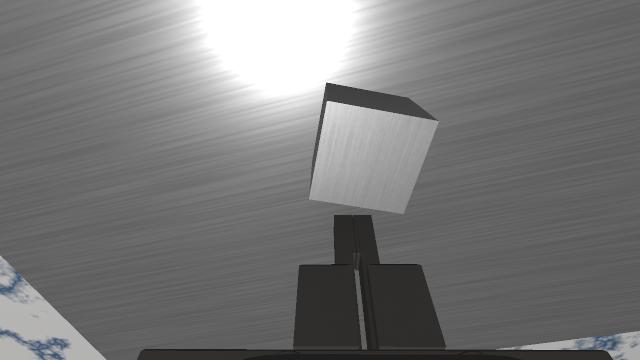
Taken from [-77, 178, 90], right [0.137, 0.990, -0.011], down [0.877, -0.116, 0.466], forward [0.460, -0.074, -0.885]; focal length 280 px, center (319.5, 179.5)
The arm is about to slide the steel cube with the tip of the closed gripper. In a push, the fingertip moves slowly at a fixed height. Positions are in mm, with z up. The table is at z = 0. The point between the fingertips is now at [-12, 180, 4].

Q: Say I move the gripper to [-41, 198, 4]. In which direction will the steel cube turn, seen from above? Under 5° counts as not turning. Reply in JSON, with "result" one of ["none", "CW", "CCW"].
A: {"result": "CCW"}
